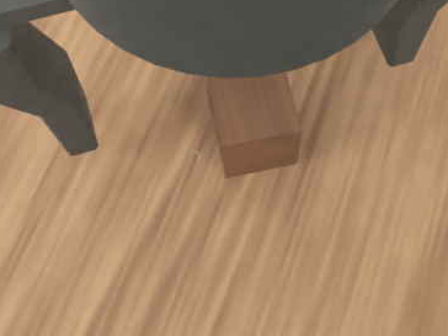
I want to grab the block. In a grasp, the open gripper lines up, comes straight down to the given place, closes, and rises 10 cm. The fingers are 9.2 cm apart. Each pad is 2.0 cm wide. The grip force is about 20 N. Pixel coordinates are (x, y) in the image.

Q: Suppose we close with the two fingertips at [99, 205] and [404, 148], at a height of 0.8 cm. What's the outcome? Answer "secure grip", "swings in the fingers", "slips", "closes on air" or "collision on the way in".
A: secure grip
